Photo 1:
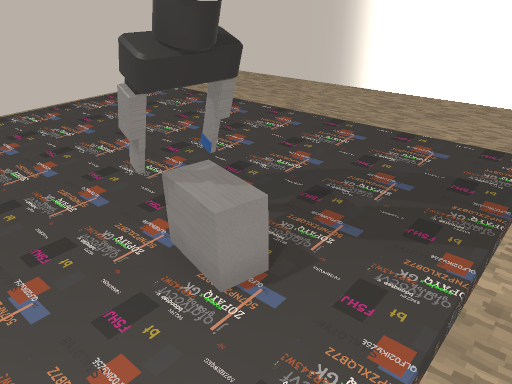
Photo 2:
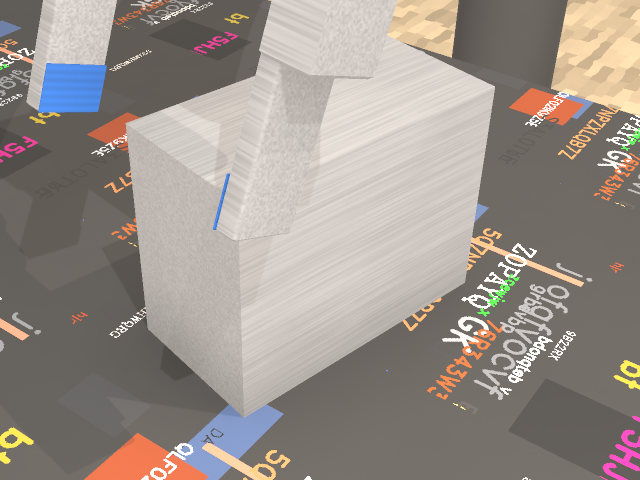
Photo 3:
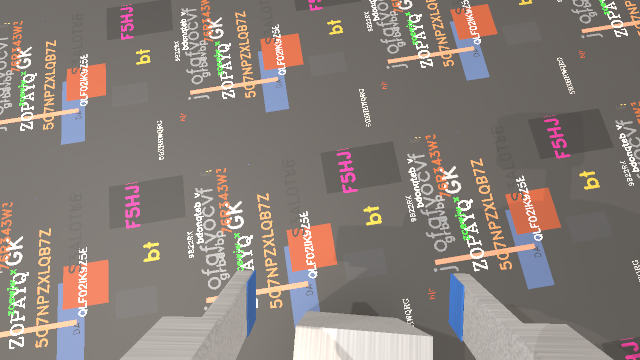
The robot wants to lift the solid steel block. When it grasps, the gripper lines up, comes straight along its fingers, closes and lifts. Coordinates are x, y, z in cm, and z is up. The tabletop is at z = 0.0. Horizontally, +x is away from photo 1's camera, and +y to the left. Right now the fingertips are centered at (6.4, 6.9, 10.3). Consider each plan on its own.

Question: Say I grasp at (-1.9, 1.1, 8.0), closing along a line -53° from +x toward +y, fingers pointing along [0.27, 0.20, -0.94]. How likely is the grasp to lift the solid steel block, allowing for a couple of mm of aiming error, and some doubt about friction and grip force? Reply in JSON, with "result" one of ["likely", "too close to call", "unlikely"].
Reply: {"result": "unlikely"}

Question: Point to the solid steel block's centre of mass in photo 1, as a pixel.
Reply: (214, 220)

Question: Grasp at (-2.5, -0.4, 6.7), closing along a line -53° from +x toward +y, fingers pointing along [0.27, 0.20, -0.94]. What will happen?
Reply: It slips out of the fingers as they lift.

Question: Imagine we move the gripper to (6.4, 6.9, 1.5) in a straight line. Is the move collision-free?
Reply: Yes

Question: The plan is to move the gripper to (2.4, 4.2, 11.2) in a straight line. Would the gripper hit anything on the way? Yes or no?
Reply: No
